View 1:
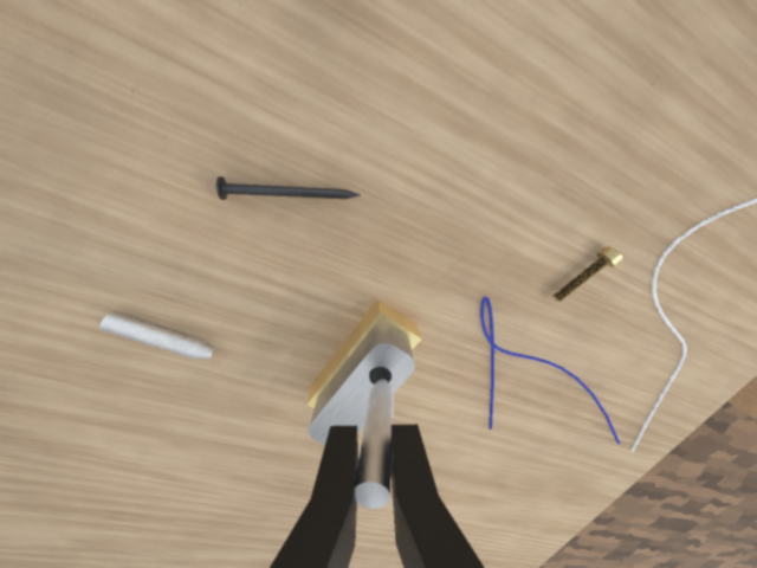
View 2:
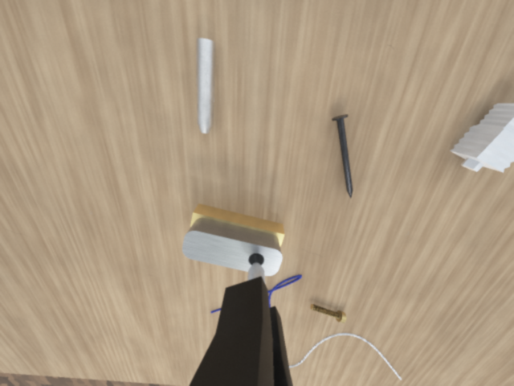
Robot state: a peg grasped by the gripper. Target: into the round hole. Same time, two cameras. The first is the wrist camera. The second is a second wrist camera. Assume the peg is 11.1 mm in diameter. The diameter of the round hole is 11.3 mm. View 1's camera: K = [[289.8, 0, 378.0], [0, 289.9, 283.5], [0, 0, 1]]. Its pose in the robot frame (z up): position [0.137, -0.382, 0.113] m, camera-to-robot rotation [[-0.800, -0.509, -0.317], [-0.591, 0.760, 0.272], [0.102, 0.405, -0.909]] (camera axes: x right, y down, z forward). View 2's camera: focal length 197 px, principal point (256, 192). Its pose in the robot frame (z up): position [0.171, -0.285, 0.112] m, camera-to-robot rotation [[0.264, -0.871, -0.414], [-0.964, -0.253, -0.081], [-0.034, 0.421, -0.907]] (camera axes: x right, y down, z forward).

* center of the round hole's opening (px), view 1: (380, 376)
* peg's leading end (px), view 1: (382, 384)
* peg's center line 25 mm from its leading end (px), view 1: (378, 424)
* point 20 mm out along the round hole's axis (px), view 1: (380, 406)
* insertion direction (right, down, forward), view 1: [0.01, -0.33, 0.94]
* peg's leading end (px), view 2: (256, 266)
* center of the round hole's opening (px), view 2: (256, 260)
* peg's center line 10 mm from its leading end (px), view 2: (256, 275)
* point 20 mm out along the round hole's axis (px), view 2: (256, 279)
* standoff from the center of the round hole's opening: 5.4 mm
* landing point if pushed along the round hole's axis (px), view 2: (256, 261)
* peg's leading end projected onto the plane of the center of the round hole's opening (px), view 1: (382, 377)
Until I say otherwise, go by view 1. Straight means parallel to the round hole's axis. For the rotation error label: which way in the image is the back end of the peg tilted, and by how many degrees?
Left, 4°
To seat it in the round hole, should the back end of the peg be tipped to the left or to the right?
right
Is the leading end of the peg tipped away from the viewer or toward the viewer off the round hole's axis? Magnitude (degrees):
2 deg away
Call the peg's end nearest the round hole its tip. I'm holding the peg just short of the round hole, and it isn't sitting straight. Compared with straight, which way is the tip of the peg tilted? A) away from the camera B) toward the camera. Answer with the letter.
A
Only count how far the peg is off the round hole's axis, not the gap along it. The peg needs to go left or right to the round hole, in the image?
Left
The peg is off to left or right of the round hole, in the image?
Right
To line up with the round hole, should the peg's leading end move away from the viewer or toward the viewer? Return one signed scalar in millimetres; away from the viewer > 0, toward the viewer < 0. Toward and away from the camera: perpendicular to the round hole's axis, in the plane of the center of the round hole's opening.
-0.4
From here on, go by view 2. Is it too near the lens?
No
